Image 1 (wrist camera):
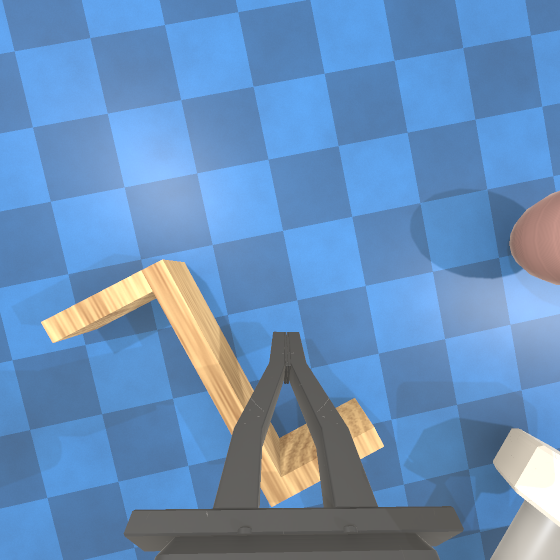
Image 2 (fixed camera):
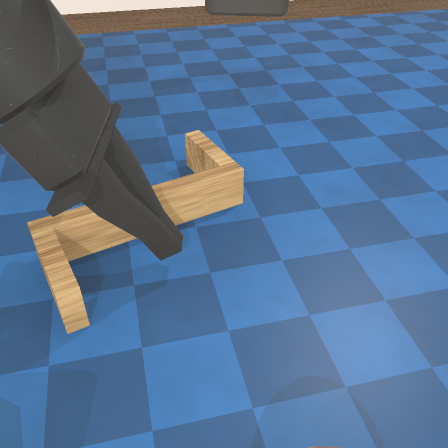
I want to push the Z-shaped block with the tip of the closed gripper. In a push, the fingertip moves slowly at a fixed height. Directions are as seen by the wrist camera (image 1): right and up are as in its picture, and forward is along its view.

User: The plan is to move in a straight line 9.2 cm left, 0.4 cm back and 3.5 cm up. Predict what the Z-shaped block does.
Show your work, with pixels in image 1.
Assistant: The push goes from (285, 341) to (148, 291).
In image 1, it goes mostly left.
The center of mass is at (224, 374).
The push's line passes above the center of mass.
Pushing left, above the center of mass, turns it counterclockwise.
Answer: It slides, and turns counterclockwise by about 15° (seen from above).
